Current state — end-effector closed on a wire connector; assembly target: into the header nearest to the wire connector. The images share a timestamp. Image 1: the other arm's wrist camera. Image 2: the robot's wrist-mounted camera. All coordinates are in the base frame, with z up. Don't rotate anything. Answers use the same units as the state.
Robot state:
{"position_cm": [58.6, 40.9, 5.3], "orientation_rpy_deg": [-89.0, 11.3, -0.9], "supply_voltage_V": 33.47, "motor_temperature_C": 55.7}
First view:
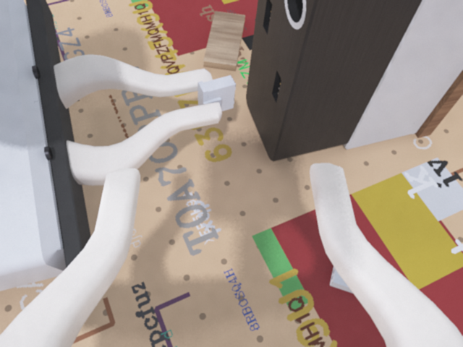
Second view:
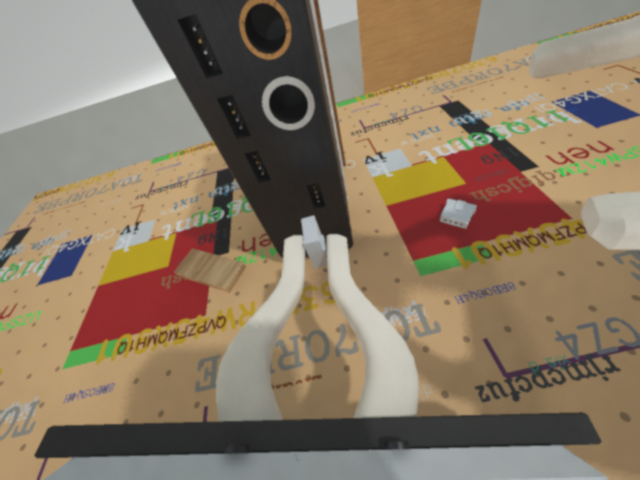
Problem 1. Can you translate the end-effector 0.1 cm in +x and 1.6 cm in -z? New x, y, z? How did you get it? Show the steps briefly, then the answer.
Now at [58.6, 40.9, 5.3]
Move by [0.1, 0.0, -1.6]
x: 58.6 + 0.1 = 58.7
y: 40.9 + 0.0 = 40.9
z: 5.3 - 1.6 = 3.7
Final answer: [58.7, 40.9, 3.7]
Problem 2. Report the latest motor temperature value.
55.7 C
